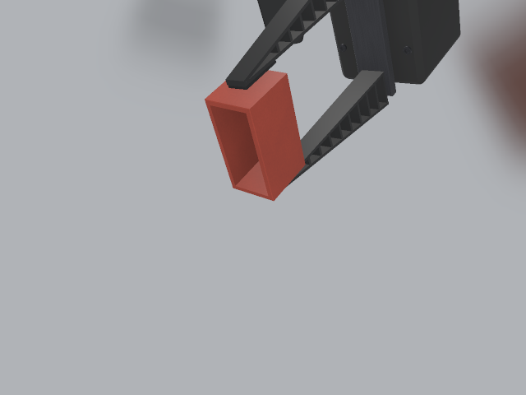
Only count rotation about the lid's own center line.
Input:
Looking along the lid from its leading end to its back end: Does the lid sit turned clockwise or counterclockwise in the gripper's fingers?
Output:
Clockwise
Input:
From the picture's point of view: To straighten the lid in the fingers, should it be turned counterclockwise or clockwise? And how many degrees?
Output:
5° counterclockwise
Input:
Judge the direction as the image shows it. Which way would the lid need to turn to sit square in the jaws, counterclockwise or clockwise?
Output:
Counterclockwise
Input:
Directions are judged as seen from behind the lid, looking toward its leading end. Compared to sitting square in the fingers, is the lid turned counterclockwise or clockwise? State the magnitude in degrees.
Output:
5° counterclockwise
